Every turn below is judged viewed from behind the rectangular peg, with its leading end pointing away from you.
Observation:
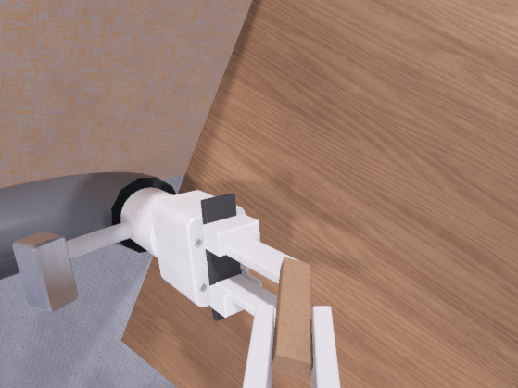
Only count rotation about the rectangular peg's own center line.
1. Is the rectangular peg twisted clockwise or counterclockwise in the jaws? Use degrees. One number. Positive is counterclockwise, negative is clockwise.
-17
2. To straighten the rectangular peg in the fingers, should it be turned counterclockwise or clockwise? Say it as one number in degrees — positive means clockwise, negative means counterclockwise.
-17
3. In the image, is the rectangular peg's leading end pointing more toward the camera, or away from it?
away
